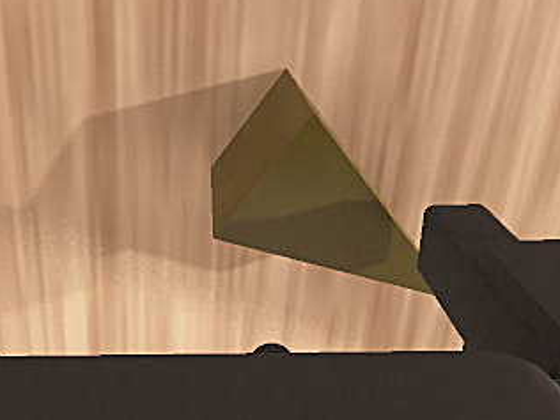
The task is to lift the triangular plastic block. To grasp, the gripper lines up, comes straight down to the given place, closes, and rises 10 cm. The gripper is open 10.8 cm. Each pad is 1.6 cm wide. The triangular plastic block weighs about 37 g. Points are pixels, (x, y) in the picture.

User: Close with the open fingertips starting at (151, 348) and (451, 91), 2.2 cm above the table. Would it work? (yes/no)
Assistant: yes
